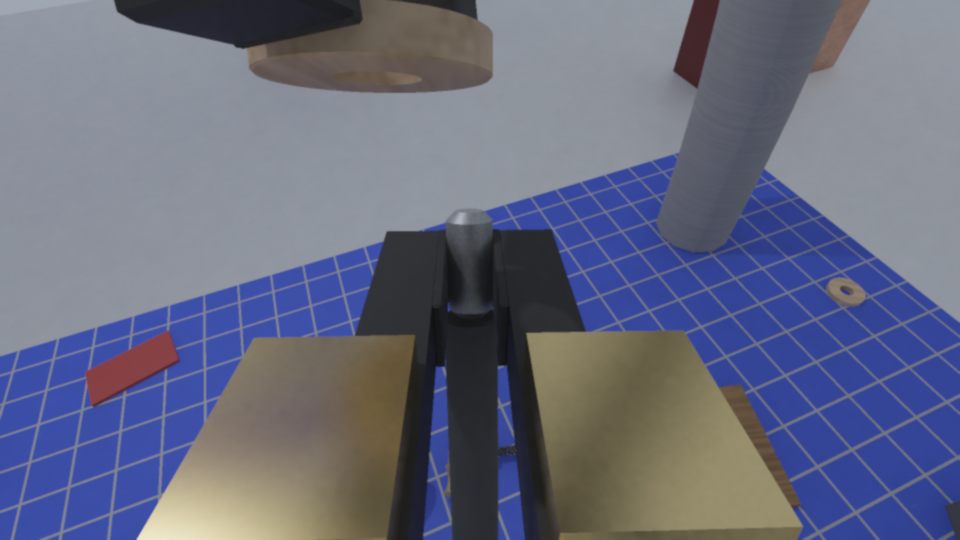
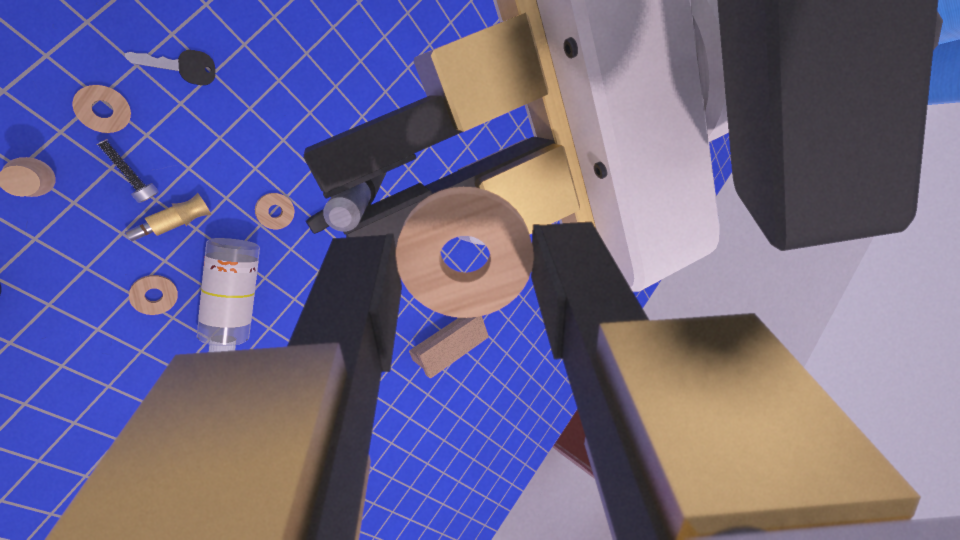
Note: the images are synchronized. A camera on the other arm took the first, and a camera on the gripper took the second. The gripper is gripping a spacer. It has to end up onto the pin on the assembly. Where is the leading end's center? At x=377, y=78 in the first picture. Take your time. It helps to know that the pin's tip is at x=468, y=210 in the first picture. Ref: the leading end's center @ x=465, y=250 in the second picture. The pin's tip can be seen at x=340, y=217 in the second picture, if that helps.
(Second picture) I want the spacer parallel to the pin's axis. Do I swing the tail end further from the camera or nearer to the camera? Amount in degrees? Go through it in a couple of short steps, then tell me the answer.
Leading end at x=465, y=250
10 mm back along its center line: x=464, y=270
If it were straight, that would be at x=466, y=270
The difference has a component of 0.7 px further from the camera
At about 4.38 px/mm, that's 0.7 / 4.38 = 0.2 mm
Its tail end leans asin(0.2 / 10) = 1° that way, so its leading end points nearer to the camera
Answer: nearer, 1 degree
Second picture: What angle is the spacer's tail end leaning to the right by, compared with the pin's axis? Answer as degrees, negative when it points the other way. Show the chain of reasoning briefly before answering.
Leading end at x=465, y=250
10 mm back along its center line: x=464, y=270
If it were straight, that would be at x=466, y=270
The difference has a component of 1.9 px to the left
At about 4.77 px/mm, that's 1.9 / 4.77 = 0.4 mm
Its tail end leans asin(0.4 / 10) = 2° that way, so its leading end points to the right
Answer: -2
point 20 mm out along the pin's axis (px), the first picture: x=466, y=107
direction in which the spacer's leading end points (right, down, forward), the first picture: [0.00, 0.97, 0.24]
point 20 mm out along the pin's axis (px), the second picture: x=321, y=248
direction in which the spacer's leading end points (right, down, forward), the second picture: [-0.02, -0.45, 0.89]
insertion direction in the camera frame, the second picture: [-0.06, -0.45, 0.89]
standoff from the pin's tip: 22.1 mm
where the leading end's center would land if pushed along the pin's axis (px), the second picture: x=462, y=216
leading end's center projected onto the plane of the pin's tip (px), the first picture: x=389, y=246
